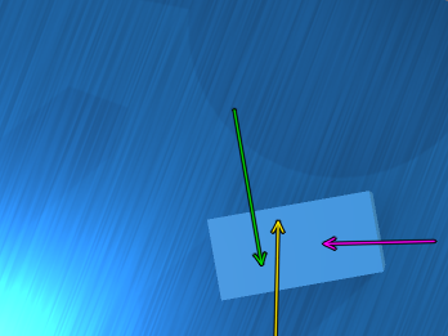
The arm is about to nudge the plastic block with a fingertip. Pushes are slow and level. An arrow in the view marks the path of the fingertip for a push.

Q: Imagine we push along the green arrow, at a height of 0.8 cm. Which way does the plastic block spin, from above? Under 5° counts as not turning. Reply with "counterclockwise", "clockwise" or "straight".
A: counterclockwise

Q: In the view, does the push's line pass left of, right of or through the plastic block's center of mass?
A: Left of it

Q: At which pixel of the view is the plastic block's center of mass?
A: (301, 243)

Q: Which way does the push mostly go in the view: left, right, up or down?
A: down

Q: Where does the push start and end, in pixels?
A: From (234, 109) to (261, 264)
